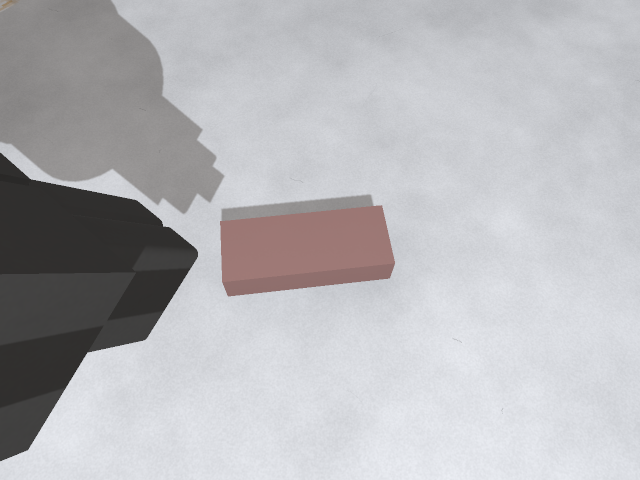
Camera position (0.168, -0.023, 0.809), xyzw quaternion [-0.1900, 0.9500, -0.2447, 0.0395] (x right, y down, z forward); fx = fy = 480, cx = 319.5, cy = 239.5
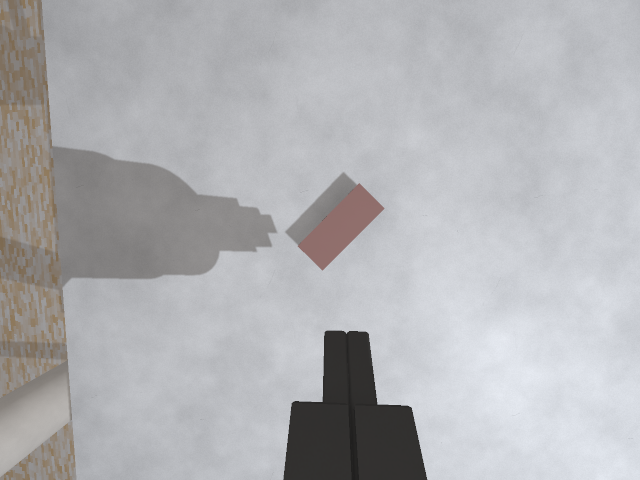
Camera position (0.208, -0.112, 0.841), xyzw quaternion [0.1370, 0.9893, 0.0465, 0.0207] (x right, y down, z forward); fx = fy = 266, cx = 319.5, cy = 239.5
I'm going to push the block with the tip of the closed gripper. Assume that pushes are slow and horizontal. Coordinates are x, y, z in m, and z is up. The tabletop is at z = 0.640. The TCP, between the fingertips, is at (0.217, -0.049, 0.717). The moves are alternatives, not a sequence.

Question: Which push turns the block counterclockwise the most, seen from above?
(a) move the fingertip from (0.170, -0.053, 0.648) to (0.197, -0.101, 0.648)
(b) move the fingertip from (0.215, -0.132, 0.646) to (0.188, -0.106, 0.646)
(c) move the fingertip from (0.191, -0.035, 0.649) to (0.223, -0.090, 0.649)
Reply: (a)

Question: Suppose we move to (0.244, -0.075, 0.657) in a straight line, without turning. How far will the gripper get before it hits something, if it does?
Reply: All the way

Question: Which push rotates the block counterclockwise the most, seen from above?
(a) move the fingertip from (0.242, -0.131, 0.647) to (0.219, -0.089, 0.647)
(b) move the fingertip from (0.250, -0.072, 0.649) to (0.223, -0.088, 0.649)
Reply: (a)

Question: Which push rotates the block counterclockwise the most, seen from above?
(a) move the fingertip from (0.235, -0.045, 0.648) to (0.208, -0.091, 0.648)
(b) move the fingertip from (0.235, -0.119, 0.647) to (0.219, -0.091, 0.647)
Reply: (b)

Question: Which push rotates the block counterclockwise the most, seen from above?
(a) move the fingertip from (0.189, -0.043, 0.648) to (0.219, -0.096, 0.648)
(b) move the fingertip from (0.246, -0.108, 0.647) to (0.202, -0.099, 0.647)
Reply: (b)
